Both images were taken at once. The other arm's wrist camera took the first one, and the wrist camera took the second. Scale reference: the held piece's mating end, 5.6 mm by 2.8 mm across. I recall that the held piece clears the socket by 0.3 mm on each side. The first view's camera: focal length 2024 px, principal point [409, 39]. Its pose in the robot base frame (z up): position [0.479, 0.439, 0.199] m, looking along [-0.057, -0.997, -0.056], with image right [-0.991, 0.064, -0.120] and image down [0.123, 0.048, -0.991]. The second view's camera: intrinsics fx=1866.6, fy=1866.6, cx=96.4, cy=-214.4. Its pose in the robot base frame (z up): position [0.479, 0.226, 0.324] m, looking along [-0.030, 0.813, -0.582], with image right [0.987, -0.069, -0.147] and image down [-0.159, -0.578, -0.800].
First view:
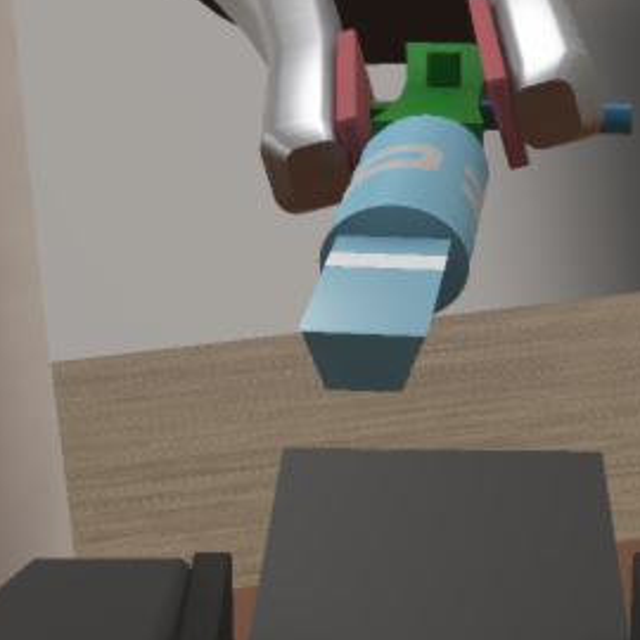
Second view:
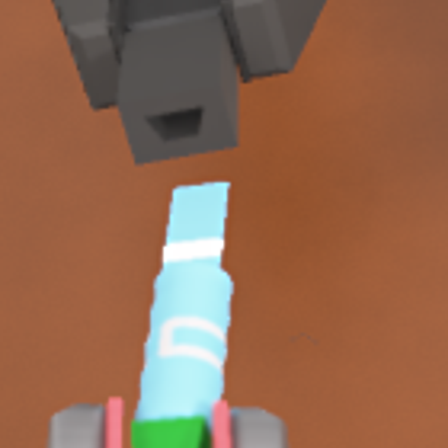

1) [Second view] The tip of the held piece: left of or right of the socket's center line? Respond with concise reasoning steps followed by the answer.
Tip at [204, 195], socket at [177, 125]
Gap along the axis ≈ 14.3 mm
Pushed straight in, it lands at [207, 112]
Its miss has a component of 29.4 px right
Scale that way ≈ 9.35 px/mm
Offset = 29.4 / 9.35 = 3.1 mm
=> right

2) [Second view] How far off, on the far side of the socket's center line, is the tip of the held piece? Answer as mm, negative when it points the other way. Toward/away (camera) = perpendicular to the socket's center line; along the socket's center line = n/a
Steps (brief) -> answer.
The second view: tip at [204, 195], socket at [177, 125]
The first view: tip at [362, 362], socket at [442, 552]
Let g be the gap along the axis, d the offset away from the second view's camera, and s the offset to the right in the second view
s ≈ 3.2 mm
In the second view it looks 6.6 mm out along the axis: 0.57 g + 0.82 d - 0.01 s = 6.6
In the first view it looks 7.8 mm out along the axis: 0.49 g - 0.83 d - 0.25 s = 7.8
Solving: g = 14.4 mm, d = -1.9 mm
=> -1.9

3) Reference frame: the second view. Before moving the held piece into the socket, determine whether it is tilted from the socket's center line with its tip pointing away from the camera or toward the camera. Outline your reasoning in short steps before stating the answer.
If it were straight, the held piece would be seen about 37° from end-on
It's seen about 41° from end-on
Its tail end leans 41 - 37 = 4° away from the camera, so its tip points toward the camera
=> toward
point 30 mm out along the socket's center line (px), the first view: [446, 251]
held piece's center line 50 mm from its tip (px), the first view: [451, 84]
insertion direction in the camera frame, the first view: [-0.02, 0.26, -0.96]
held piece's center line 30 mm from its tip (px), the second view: [176, 426]
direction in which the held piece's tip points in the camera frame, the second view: [0.13, -0.47, 0.87]
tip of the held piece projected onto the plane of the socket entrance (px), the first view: [344, 527]
